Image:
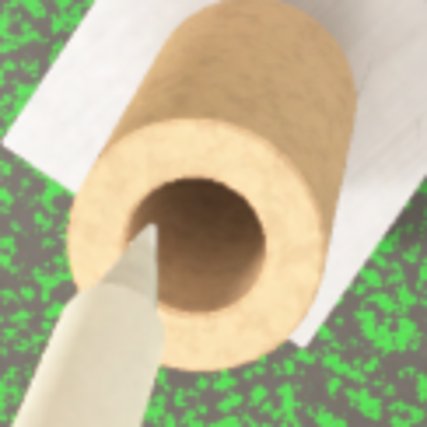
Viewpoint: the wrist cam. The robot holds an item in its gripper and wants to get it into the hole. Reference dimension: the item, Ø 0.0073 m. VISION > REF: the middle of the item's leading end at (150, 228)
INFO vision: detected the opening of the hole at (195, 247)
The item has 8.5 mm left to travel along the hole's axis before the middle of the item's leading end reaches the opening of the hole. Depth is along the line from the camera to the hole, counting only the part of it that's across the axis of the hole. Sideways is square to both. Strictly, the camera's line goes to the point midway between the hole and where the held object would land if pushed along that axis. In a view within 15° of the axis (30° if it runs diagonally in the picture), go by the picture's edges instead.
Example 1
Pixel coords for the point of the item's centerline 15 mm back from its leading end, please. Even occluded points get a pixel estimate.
(117, 319)
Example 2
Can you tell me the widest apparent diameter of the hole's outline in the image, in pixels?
142
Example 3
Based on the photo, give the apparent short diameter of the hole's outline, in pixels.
134
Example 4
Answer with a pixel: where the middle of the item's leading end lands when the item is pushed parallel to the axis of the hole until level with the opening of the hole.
(169, 187)
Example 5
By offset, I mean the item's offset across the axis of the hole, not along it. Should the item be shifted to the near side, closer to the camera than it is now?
No
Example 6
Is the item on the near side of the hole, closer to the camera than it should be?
Yes
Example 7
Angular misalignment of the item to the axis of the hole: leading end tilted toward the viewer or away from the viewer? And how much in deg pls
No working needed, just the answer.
0 degrees
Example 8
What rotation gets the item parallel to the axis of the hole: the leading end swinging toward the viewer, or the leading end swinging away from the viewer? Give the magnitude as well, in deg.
0 degrees
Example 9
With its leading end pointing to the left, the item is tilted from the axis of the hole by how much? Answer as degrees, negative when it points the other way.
2
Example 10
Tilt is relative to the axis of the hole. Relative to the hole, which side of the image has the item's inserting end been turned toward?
Left
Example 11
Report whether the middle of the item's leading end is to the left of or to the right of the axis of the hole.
Left
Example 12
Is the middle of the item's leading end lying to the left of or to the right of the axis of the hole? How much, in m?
0.0038 m left
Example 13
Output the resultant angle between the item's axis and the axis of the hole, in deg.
2
